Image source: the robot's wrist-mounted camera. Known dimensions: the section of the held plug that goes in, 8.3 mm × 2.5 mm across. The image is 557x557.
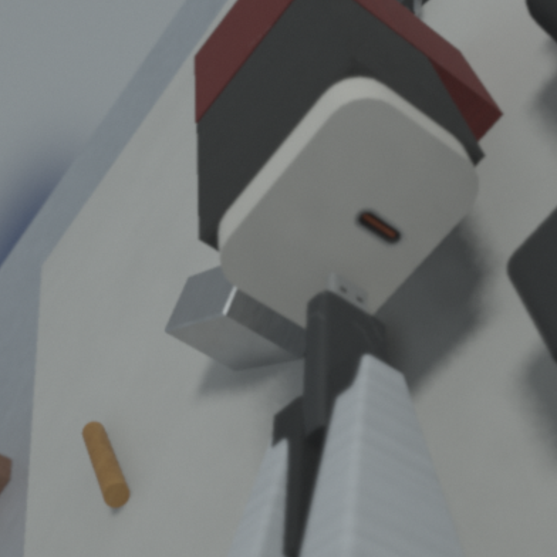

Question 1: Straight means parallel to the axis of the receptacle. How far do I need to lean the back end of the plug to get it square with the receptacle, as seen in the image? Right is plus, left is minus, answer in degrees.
10.2°
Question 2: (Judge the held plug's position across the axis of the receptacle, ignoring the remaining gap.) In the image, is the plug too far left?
Yes
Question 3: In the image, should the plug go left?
No
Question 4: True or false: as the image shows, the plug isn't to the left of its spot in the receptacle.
False
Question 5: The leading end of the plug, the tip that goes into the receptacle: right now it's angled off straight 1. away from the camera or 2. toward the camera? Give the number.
2
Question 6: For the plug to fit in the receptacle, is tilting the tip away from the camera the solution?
Yes
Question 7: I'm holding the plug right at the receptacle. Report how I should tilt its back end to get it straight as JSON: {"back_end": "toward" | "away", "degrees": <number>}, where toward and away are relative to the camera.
{"back_end": "toward", "degrees": 8.8}
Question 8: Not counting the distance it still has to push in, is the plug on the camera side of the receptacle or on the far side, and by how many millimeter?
On the far side, 8 mm.
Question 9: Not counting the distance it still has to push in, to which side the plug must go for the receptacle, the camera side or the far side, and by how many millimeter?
To the camera side, 8 mm.
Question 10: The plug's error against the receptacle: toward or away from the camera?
Away
